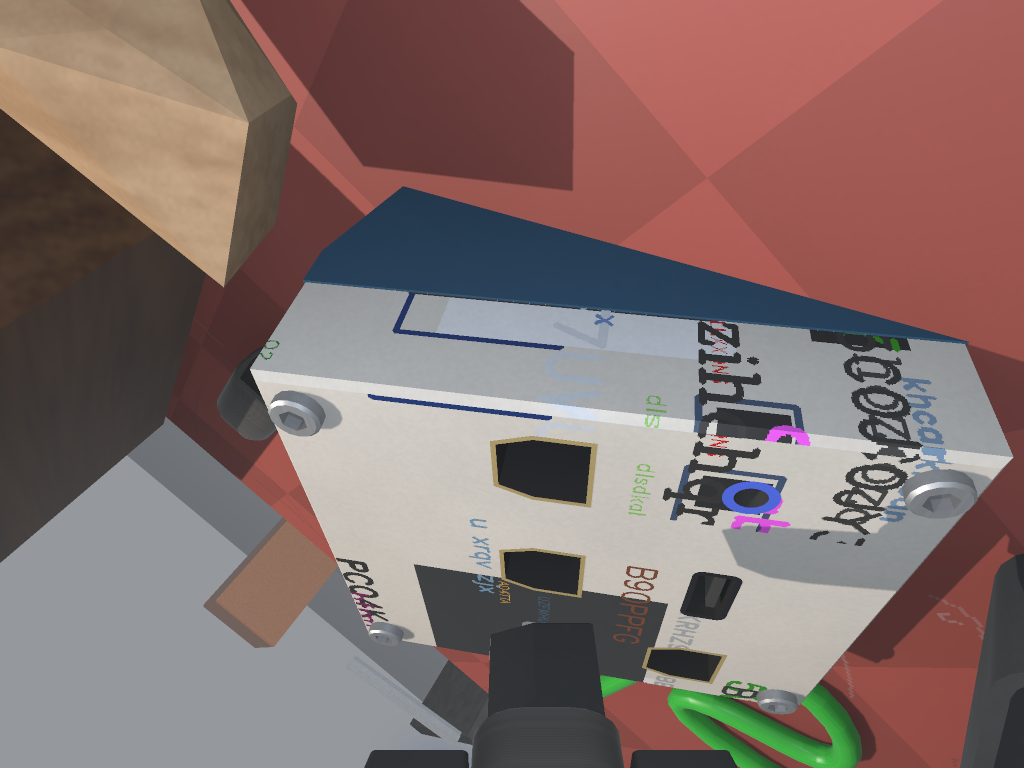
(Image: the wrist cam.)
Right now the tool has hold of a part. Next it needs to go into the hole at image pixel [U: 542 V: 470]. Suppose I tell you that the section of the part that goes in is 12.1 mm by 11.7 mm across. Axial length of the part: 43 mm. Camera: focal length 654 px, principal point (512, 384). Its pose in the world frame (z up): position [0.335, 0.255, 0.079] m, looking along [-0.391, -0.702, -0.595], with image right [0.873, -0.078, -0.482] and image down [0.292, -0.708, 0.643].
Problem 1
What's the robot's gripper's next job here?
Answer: Swing the part's rear end 9° left and 19° farther from the camera, pivoting on its leading end. Move the part 4 mm left and 10 mm closer to the camera. Then slide it straight in.
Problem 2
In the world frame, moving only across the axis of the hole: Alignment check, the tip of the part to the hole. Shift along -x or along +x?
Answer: -x
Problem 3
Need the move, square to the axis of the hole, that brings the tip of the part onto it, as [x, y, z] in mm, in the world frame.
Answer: [-2.1, 10.1, 0.9]
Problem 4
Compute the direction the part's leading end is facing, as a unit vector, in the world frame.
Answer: [-0.48, -0.28, -0.83]
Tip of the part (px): (540, 657)
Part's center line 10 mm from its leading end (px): (543, 737)
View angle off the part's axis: 51°
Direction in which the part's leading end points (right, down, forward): [0.00, -0.47, 0.88]
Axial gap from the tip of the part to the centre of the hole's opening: 20 mm
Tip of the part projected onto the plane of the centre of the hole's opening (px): (561, 515)
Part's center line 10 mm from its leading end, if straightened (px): (526, 749)
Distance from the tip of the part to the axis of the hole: 10 mm
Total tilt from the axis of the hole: 21°
